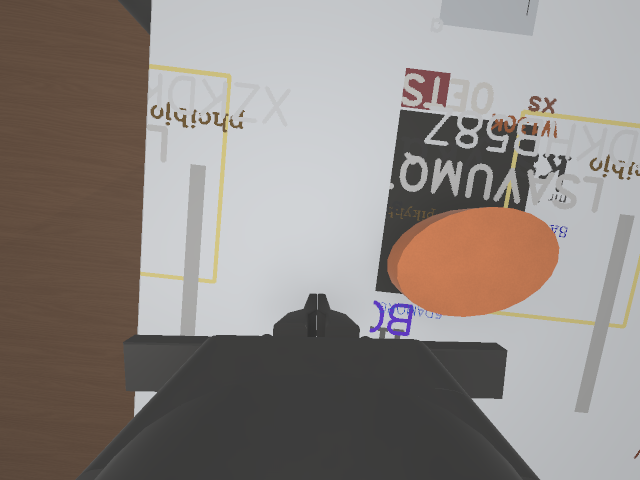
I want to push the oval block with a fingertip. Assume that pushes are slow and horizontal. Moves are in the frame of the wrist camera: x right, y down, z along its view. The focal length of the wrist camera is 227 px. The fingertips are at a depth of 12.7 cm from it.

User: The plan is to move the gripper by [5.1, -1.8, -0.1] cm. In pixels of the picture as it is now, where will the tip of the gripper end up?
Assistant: [409, 281]

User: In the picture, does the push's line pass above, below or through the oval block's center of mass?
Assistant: Through it

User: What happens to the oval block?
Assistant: It slides along with almost no turn.
